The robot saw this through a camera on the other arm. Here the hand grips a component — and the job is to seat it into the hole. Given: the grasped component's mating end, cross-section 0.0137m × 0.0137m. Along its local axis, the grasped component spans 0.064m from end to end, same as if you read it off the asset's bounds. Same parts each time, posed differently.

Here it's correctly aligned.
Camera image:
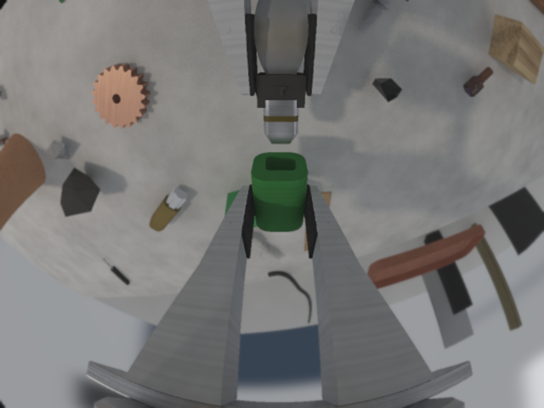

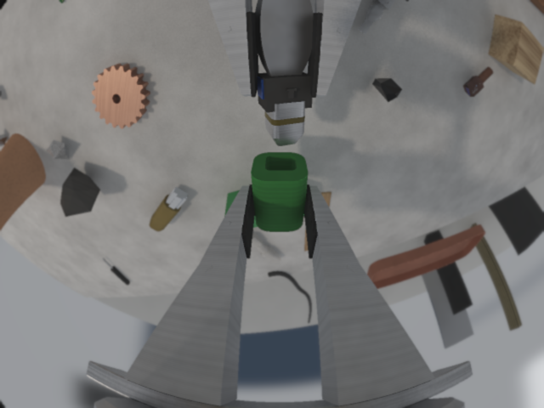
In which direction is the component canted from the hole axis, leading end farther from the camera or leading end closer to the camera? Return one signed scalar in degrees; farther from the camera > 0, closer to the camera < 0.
5
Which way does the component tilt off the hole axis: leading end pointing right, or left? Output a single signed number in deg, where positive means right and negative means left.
1
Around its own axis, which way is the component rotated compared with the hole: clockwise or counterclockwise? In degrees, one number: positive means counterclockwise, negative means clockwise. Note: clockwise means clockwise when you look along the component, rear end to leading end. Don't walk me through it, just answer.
19
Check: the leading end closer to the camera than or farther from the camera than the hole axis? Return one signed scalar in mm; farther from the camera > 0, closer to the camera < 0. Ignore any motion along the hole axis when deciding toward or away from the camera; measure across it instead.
-0.8
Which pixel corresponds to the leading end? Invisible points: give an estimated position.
(284, 140)

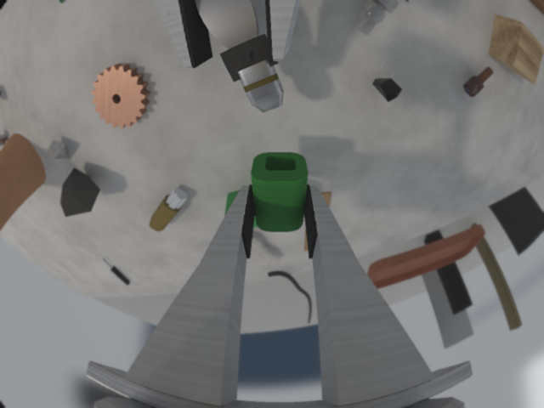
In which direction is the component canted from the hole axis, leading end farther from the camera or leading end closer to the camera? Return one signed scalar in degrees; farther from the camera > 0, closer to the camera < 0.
-2
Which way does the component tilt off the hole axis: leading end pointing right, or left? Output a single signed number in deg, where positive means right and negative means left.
21
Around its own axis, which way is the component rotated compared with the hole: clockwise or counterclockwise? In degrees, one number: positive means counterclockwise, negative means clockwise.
0
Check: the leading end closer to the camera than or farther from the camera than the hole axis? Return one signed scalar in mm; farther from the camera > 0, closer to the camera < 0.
1.8
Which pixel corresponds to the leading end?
(272, 107)

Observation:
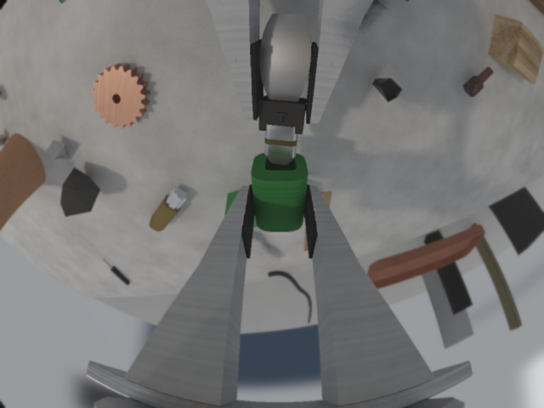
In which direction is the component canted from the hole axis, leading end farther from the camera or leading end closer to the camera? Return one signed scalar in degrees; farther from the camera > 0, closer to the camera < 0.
0
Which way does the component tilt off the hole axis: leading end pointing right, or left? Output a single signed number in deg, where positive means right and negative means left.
-2
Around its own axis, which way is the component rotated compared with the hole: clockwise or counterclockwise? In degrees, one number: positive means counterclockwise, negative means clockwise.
-9
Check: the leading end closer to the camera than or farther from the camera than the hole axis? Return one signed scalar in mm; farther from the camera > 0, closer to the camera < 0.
2.0
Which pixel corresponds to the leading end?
(280, 159)

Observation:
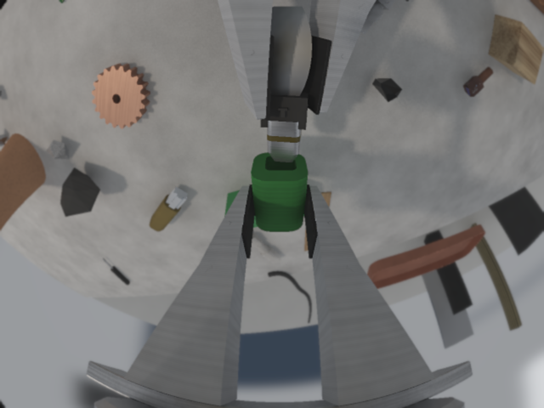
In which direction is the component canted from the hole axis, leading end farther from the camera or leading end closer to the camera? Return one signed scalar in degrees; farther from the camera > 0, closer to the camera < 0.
0
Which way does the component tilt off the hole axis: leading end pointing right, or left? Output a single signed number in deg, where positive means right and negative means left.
0
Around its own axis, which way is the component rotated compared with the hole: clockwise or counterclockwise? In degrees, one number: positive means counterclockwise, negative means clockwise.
-8
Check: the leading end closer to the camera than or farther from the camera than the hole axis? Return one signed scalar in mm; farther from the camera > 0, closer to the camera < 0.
-0.4
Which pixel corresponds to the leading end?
(284, 157)

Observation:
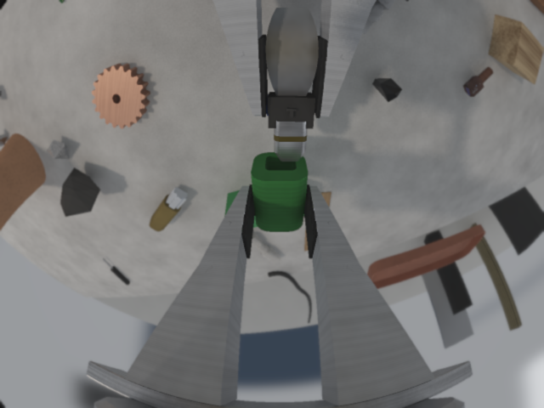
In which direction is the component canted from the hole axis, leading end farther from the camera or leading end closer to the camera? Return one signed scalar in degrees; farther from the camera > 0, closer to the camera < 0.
0
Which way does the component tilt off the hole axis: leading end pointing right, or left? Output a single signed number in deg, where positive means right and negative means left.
0
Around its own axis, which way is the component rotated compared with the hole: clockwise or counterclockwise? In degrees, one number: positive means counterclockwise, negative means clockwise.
-1
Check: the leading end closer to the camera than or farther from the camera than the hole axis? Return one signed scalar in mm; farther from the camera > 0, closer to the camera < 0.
0.8
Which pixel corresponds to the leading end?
(289, 156)
